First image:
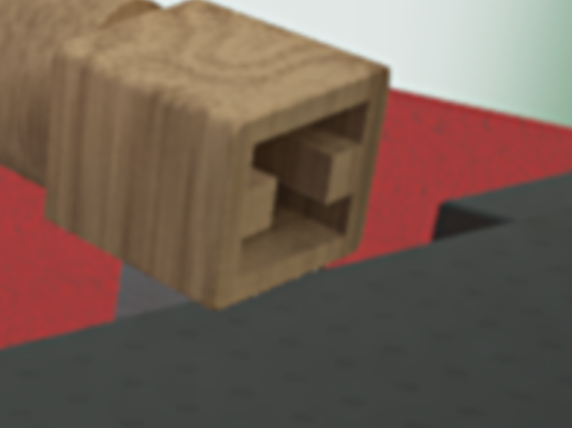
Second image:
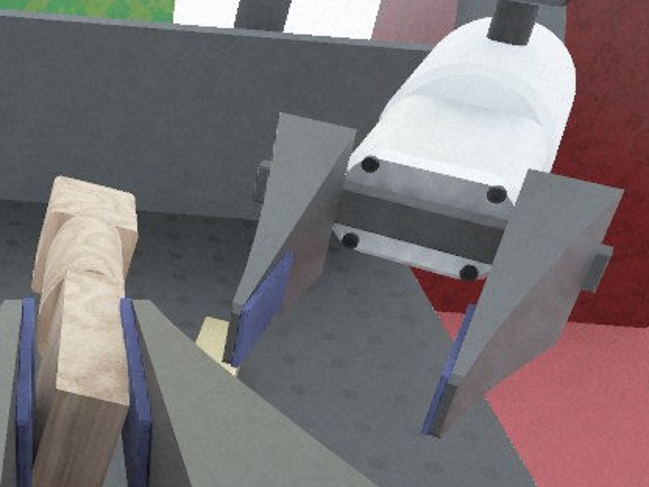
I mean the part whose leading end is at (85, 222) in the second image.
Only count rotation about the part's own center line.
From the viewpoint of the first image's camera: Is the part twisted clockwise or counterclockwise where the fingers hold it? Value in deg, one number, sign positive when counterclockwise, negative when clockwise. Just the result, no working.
+14
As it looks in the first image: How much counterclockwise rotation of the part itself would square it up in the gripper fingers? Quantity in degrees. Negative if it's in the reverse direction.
-14
